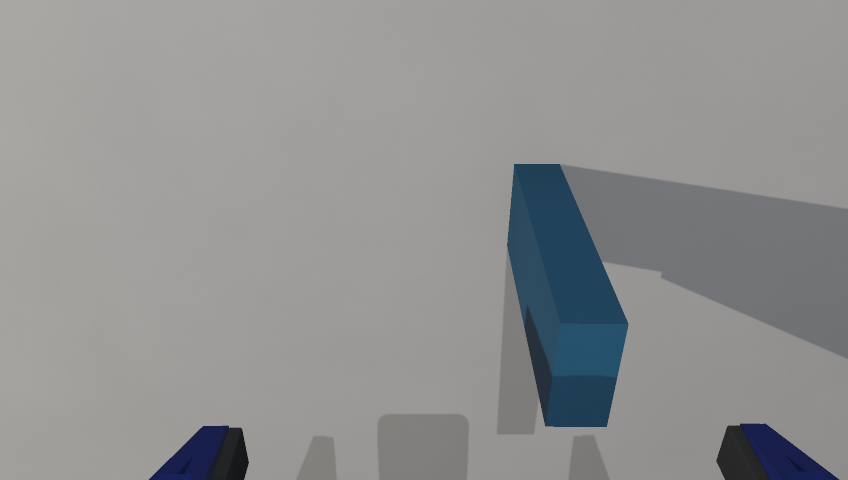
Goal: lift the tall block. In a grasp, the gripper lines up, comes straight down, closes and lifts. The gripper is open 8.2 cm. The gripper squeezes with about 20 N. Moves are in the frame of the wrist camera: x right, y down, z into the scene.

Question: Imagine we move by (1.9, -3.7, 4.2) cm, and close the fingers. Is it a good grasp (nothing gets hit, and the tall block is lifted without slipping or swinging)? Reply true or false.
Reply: true
